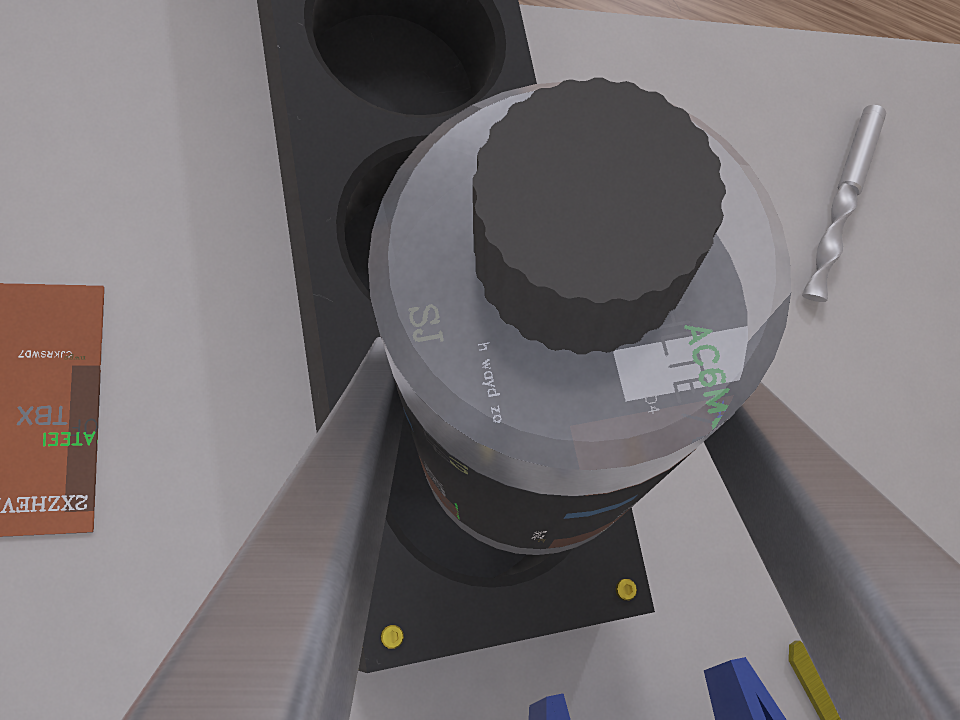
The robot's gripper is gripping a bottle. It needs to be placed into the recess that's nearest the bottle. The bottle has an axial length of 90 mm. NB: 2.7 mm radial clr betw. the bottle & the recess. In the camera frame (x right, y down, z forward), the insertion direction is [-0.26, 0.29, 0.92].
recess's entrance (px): (489, 466)
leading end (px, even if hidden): (532, 443)
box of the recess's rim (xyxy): [383, 363, 589, 576]
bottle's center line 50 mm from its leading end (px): (555, 351)
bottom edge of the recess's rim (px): (490, 576)
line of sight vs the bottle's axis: 13.0 deg
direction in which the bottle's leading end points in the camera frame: [0.00, 0.31, 0.95]
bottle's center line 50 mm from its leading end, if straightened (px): (663, 361)
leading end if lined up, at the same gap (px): (535, 437)
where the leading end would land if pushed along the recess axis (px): (486, 471)
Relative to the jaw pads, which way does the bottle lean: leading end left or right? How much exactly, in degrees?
0.0 deg
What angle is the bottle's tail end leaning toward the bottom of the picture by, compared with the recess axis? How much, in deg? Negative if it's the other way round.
-0.7
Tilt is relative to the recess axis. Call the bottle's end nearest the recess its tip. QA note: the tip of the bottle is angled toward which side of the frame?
Right
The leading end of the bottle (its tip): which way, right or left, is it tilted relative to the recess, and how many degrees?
Right, 15.4°
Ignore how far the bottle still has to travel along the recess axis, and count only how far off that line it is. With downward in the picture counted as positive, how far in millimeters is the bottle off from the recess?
+1.0 mm
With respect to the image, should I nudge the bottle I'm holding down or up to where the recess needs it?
up
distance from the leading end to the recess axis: 1.2 mm
